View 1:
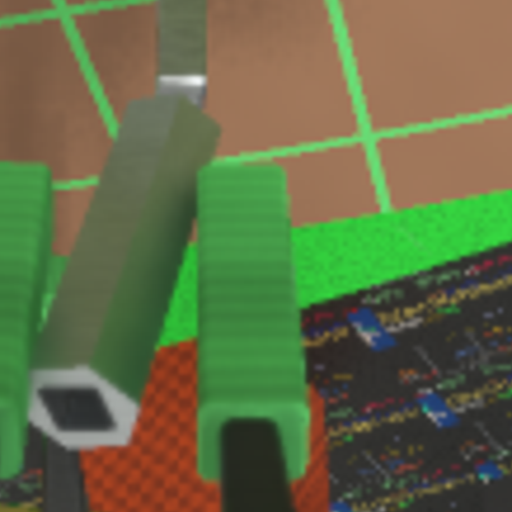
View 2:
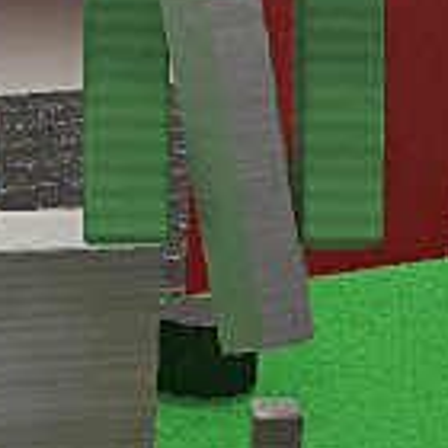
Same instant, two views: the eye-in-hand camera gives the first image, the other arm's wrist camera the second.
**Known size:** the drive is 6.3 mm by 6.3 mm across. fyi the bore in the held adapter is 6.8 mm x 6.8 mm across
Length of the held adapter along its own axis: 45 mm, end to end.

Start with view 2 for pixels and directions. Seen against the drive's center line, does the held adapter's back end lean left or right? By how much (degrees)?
left, 13°
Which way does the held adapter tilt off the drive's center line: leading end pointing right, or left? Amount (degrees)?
right, 13°
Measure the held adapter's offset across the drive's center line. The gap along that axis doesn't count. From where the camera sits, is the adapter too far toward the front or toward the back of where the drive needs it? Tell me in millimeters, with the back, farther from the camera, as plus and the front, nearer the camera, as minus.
+1.7 mm
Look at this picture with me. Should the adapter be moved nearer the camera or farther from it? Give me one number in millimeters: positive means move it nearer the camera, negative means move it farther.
+1.7 mm
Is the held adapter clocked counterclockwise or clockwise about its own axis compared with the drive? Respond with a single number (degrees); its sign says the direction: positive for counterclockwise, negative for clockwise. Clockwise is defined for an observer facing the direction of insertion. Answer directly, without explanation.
22
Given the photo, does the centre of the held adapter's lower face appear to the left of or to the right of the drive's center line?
left
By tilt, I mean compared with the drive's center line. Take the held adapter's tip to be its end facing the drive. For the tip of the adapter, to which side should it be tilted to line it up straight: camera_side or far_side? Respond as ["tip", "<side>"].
["tip", "far_side"]
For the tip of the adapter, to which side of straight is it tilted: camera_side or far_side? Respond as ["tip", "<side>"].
["tip", "camera_side"]
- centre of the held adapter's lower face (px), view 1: (170, 132)
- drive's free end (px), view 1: (180, 97)
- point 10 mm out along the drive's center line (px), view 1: (180, 157)
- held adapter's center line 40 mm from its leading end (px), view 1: (90, 370)
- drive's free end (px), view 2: (277, 404)
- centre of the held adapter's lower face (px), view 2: (269, 342)
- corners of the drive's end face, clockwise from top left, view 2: (255, 397), (295, 398), (300, 411), (258, 410)
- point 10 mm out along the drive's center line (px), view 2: (281, 329)
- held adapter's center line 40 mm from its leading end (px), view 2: (215, 27)
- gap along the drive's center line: 7.6 mm
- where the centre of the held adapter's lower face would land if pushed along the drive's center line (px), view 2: (266, 399)
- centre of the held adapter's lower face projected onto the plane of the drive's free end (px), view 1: (171, 87)
